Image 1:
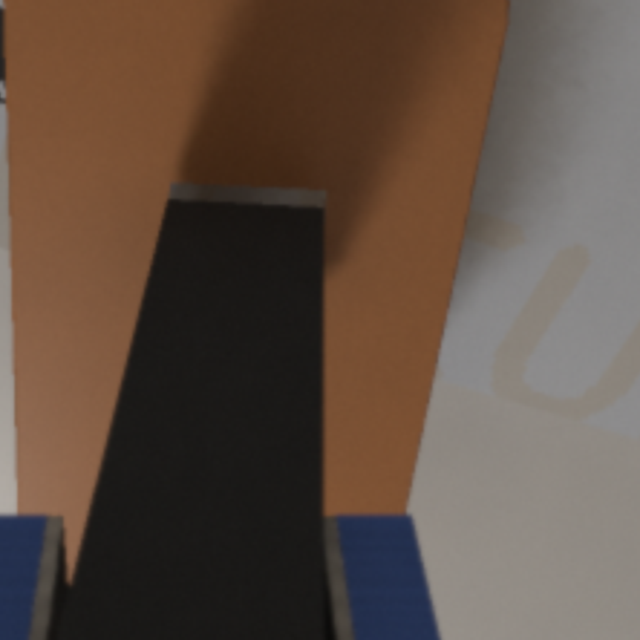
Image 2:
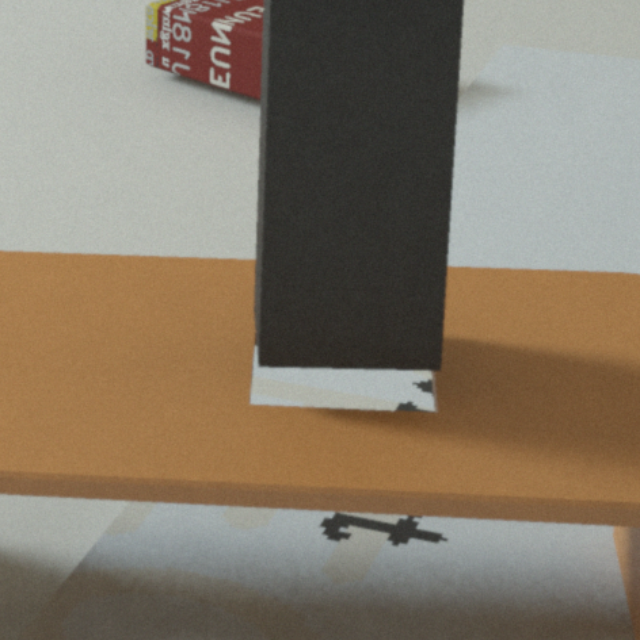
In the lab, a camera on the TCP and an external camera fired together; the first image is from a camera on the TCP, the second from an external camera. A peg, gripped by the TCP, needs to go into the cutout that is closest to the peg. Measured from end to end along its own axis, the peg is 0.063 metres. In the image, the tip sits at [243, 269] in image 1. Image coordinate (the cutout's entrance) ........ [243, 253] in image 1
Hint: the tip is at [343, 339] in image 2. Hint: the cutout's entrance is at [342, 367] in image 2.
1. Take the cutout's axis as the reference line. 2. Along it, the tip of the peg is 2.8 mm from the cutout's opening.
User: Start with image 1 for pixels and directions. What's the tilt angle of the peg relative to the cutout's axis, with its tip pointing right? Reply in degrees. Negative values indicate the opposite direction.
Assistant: 6
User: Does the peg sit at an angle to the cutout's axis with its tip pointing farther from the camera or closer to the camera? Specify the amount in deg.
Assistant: 1 deg farther
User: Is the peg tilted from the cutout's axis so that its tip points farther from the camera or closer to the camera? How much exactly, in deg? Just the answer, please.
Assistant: 1 deg farther
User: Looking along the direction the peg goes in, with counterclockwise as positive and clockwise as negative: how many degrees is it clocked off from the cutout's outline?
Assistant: 3°
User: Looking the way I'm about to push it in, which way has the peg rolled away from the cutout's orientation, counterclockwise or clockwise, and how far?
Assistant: Counterclockwise, 3°.
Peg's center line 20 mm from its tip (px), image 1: [228, 395]
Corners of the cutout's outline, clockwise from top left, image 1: [169, 182], [329, 190], [312, 320], [162, 313]
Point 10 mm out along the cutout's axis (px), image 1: [247, 310]
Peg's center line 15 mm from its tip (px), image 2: [351, 178]
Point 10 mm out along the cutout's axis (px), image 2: [348, 266]
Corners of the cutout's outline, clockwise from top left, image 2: [255, 326], [431, 333], [437, 412], [249, 404]
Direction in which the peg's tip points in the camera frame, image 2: [0.01, 0.94, 0.33]
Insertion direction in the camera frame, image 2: [0.03, 0.90, 0.43]
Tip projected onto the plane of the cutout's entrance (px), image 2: [342, 367]
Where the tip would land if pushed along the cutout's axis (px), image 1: [242, 254]
